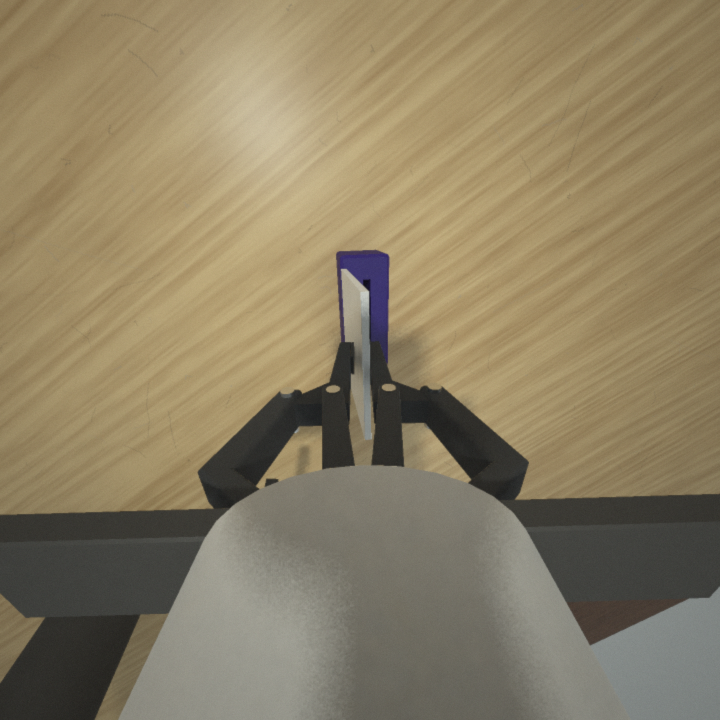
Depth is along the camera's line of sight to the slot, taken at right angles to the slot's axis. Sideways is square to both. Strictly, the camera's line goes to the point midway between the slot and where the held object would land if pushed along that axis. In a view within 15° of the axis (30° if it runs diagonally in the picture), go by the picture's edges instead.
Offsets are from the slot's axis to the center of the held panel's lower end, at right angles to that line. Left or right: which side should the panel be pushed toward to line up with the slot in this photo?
right
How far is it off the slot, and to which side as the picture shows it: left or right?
11 mm to the left
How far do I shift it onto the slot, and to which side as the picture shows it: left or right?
11 mm to the right
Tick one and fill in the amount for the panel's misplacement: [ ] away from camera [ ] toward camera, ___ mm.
Toward camera, 14 mm
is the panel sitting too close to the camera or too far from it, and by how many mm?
too close to the camera, 14 mm
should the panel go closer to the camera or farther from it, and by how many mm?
farther from the camera, 14 mm
